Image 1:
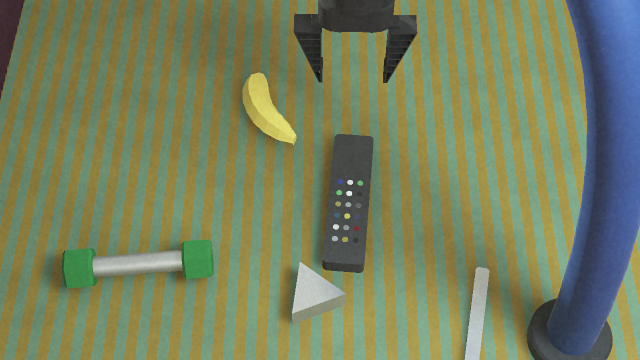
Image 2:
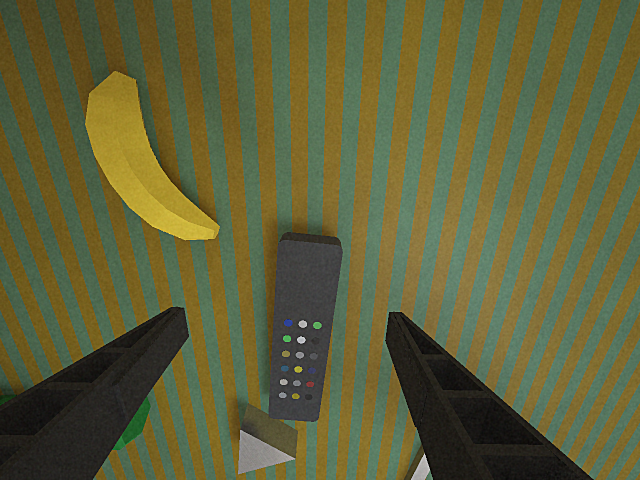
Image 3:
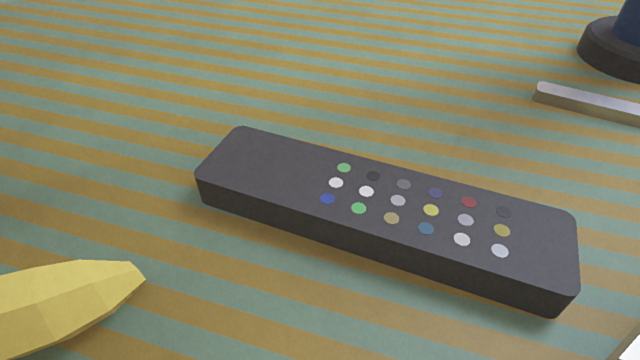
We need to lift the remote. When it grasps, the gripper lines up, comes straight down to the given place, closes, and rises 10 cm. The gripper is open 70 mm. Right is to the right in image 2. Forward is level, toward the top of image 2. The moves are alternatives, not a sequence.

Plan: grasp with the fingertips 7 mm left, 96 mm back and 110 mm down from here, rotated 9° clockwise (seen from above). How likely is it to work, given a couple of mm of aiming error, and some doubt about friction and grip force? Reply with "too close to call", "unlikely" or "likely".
likely

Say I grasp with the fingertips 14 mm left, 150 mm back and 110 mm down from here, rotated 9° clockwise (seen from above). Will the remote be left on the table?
No

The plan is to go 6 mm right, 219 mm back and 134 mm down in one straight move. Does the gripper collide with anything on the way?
Yes.

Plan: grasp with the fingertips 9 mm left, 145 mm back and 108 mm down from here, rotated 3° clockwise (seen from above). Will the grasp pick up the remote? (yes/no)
yes

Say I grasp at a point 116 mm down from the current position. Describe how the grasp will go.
A finger catches its edge, and pushes it aside.

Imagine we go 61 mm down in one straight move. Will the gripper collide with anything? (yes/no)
no

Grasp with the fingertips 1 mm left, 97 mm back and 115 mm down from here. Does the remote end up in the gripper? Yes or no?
Yes

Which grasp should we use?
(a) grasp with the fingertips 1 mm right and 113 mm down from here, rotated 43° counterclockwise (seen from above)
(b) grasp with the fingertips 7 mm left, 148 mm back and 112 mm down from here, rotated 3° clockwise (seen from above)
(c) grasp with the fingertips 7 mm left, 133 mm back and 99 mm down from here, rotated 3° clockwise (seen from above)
(b)

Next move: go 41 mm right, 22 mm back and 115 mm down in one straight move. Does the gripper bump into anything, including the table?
Yes.

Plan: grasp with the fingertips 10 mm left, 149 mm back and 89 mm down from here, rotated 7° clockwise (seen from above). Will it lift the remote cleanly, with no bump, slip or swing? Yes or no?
No

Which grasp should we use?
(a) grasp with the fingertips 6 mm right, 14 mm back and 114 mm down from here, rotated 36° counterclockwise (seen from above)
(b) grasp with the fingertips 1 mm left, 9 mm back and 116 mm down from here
(b)
